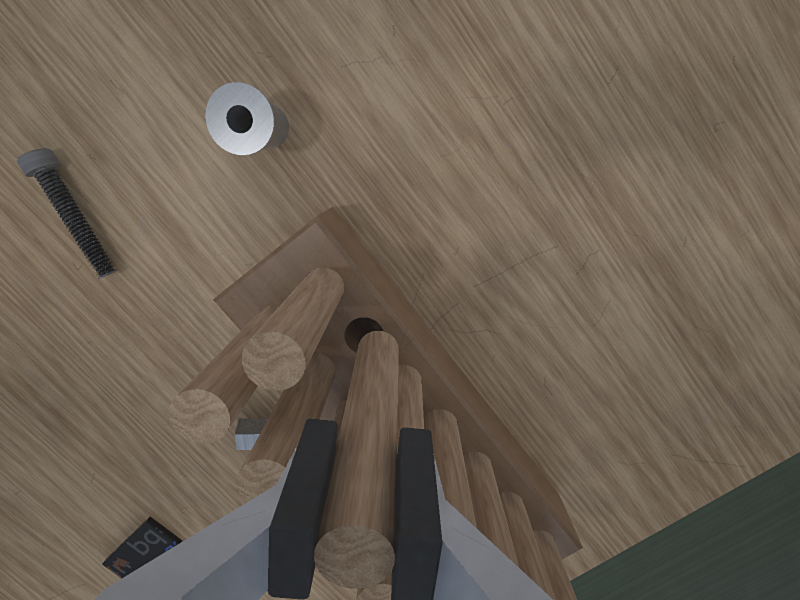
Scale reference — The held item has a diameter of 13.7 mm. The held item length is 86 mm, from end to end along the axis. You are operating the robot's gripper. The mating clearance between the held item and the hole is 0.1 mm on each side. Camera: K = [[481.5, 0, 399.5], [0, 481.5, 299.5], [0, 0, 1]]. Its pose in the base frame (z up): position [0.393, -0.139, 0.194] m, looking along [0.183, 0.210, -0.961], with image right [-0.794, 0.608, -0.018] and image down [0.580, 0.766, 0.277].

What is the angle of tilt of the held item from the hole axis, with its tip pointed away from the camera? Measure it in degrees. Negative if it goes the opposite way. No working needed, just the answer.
-2

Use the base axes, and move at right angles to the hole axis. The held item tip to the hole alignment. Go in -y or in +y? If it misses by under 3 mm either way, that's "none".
-y

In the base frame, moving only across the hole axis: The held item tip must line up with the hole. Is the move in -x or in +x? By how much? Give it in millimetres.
+x, 3.0 mm

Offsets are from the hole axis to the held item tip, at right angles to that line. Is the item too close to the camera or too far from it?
Too far

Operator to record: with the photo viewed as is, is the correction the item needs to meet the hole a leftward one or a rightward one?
Leftward

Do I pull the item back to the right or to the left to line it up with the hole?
left

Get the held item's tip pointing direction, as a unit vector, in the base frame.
[-0.01, -0.04, -1.00]

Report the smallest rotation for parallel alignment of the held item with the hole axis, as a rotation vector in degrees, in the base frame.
[2, -1, 0]

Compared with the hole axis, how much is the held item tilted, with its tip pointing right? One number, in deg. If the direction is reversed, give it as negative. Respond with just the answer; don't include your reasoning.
-1

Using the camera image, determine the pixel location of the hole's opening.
(364, 336)

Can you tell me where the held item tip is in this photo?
(378, 349)

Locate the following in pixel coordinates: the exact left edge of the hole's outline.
(344, 332)

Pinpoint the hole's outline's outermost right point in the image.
(383, 340)

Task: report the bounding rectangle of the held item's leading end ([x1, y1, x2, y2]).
[358, 330, 398, 367]

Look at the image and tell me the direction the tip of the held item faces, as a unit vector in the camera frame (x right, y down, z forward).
[0.00, -0.31, 0.95]

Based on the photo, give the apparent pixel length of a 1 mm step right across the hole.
2.8

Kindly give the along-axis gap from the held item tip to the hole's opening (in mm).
7.2 mm

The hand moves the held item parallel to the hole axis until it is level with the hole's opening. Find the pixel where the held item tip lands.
(379, 341)
